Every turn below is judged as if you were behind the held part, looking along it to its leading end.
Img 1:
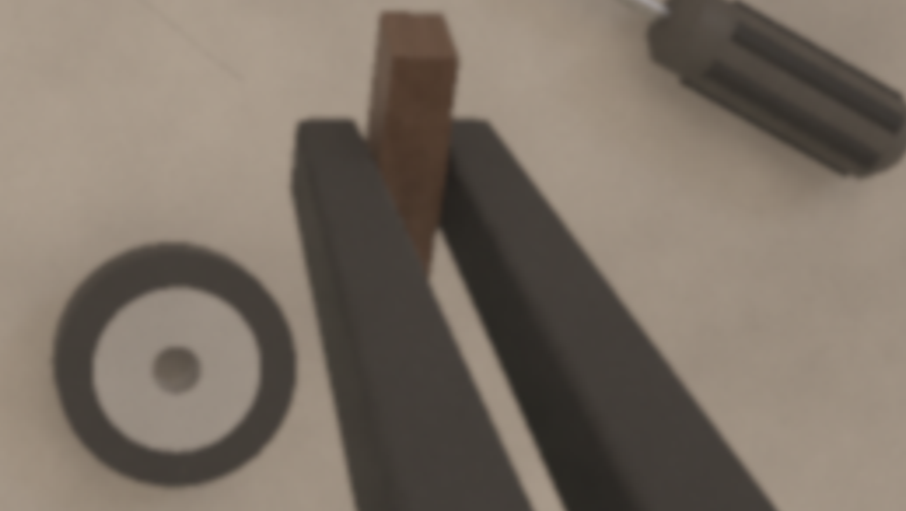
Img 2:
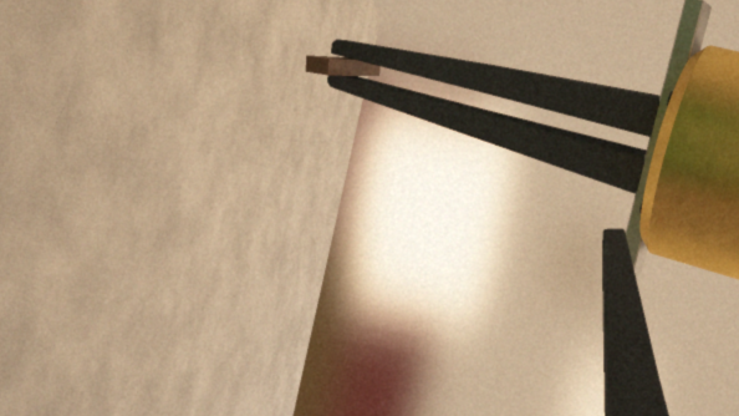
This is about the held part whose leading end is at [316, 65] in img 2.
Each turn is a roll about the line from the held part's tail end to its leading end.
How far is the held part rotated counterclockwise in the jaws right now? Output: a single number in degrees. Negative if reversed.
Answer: -5
